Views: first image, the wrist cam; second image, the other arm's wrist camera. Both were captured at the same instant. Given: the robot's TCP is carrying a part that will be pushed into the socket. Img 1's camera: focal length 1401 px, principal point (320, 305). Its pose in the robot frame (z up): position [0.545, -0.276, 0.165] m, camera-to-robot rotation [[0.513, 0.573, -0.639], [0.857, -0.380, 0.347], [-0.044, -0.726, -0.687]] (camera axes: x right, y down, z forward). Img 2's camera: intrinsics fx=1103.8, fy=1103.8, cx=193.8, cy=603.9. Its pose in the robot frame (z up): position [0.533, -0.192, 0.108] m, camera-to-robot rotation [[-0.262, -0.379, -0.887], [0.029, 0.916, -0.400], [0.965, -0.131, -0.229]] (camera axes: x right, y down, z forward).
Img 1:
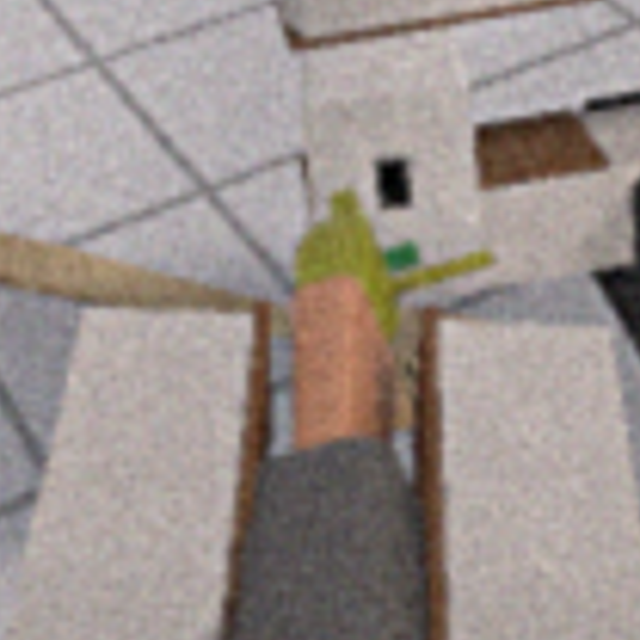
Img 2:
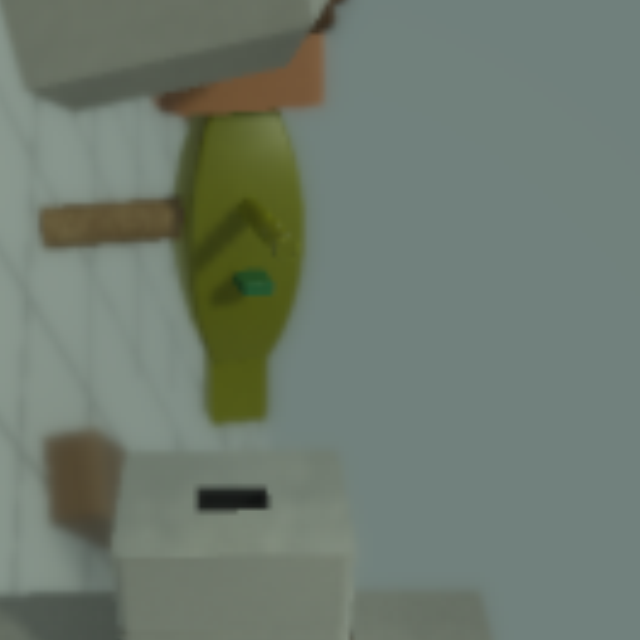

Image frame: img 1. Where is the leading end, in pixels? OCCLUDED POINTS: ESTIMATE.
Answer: (350, 208)

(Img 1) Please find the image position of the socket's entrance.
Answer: (393, 183)

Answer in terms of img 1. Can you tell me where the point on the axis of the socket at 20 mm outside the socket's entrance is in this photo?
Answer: (406, 311)

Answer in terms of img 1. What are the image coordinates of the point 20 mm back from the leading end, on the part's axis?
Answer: (345, 343)

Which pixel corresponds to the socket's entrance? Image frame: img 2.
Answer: (232, 498)

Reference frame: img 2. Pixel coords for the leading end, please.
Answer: (235, 417)

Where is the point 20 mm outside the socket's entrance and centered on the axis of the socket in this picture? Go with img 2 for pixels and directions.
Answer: (229, 190)

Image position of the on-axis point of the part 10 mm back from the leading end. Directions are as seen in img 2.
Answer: (236, 268)

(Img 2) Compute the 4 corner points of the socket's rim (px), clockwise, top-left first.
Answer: (199, 489), (264, 488), (266, 508), (199, 509)

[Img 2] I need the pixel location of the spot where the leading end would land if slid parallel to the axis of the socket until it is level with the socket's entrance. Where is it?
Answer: (236, 471)

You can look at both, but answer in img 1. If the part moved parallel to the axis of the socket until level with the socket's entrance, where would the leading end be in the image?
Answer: (349, 185)

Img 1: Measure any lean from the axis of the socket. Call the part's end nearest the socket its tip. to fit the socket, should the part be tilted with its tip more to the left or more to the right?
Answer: left

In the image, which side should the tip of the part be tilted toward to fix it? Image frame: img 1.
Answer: Left

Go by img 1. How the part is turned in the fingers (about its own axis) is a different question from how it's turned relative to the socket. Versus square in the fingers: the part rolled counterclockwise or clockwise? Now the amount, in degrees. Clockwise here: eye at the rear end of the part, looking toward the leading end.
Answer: Can't tell exactly from this view: probably between 4° counterclockwise and 34° counterclockwise. I'd look again from closer, or from another side.

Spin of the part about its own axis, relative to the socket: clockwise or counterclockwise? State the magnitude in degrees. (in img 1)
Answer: Can't tell exactly from this view: probably between 10° counterclockwise and 40° counterclockwise. I'd look again from closer, or from another side.
